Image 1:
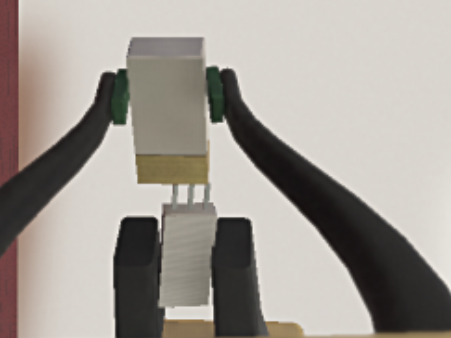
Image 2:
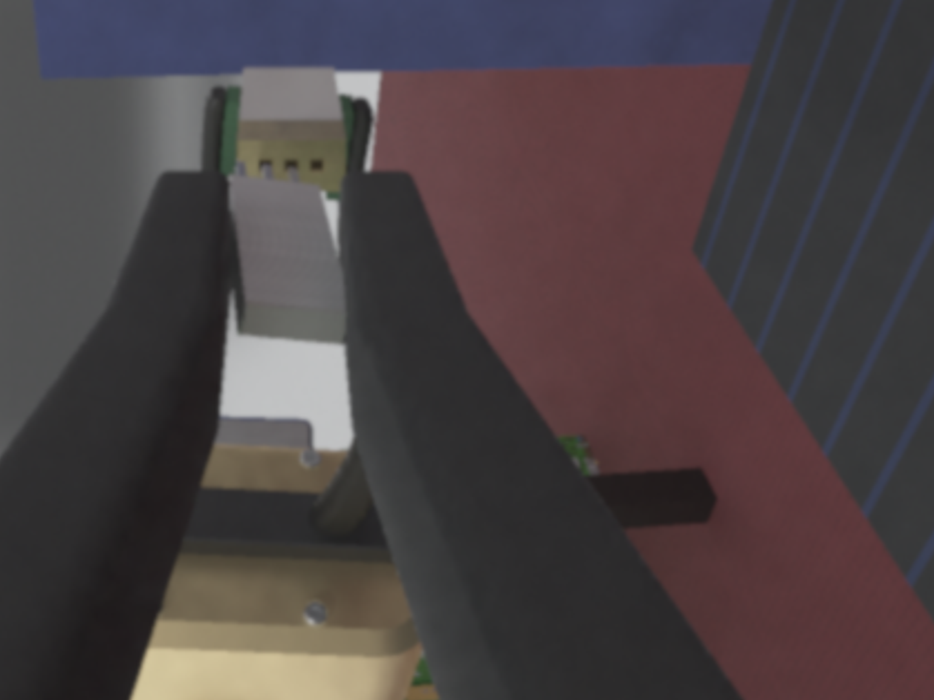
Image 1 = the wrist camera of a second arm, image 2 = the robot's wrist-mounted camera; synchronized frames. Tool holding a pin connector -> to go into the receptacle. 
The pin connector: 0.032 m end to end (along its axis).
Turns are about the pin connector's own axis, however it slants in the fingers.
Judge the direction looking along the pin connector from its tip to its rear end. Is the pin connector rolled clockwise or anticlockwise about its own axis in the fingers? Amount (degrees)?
Anticlockwise, 12°

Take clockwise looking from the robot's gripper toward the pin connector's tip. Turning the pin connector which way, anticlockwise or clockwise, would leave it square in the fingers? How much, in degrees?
Anticlockwise, 12°

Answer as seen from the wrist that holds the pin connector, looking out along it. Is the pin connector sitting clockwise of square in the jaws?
Yes

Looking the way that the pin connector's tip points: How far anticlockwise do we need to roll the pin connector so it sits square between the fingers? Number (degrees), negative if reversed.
12
